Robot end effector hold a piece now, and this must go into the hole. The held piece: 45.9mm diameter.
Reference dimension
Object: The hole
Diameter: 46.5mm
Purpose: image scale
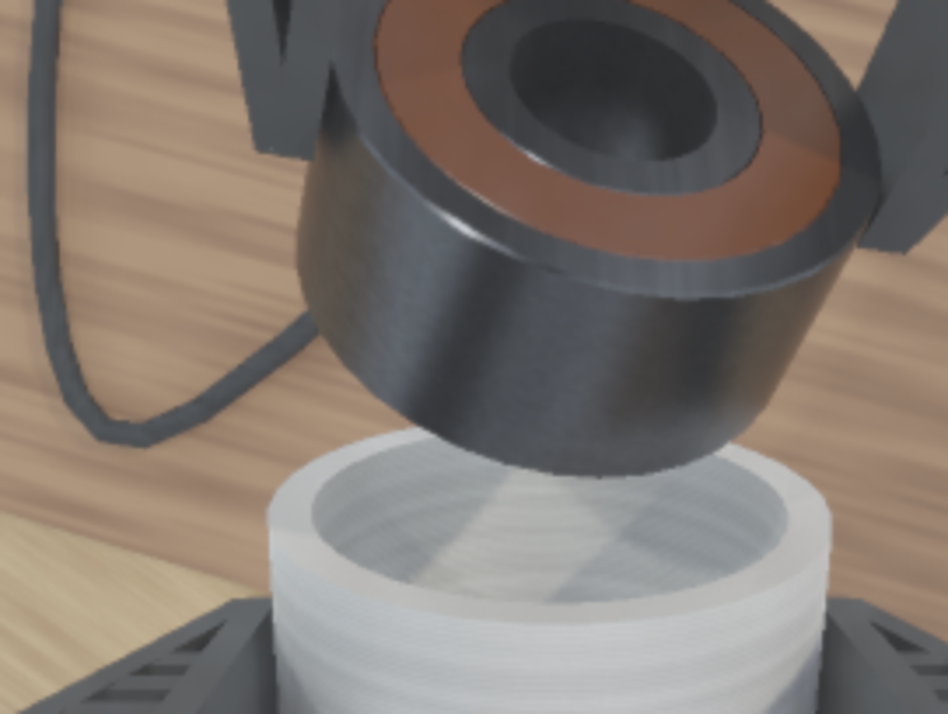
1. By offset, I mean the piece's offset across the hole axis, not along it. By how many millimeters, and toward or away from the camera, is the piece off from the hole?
3.0 mm toward the camera.
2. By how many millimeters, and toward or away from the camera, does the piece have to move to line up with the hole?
3.0 mm away from the camera.
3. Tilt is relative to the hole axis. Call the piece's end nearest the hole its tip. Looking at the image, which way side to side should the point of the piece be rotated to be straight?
Right
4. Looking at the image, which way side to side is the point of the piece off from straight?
Left
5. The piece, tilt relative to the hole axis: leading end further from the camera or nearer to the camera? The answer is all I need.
further
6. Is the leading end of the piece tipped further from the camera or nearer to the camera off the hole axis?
further
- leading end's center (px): (548, 277)
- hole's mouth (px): (549, 502)
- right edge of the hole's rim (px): (786, 506)
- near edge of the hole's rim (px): (548, 603)
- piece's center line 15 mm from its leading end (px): (592, 150)
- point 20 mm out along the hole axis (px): (552, 303)
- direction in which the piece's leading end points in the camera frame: [-0.24, 0.60, 0.77]
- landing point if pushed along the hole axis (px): (545, 514)
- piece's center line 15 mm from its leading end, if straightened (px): (550, 108)
